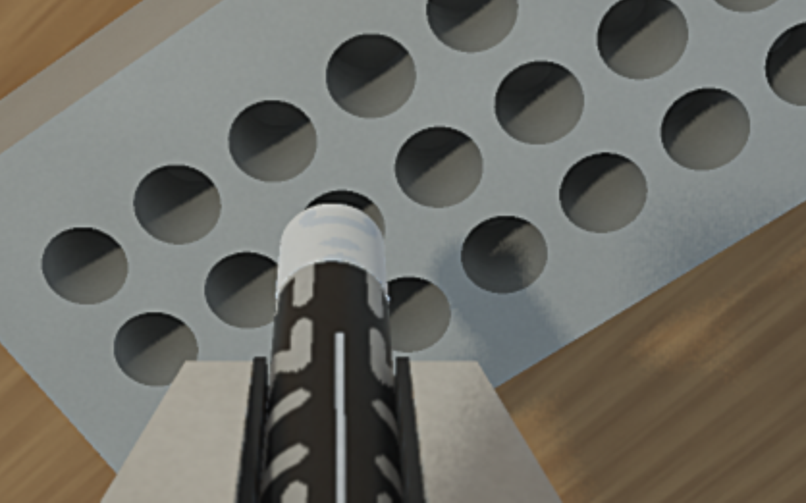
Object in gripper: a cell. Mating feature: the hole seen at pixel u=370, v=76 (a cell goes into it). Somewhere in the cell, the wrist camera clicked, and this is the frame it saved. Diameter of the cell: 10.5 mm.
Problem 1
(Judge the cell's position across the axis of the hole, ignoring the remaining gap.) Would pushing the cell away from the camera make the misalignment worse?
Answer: Yes

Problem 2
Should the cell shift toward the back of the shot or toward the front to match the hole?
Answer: Toward the front

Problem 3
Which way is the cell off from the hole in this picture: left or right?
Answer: left

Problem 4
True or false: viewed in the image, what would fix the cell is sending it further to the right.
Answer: True

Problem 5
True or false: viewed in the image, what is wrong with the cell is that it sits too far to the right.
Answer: False

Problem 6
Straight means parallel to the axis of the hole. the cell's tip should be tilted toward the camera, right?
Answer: no

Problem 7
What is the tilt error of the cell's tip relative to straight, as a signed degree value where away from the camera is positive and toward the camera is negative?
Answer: -5°
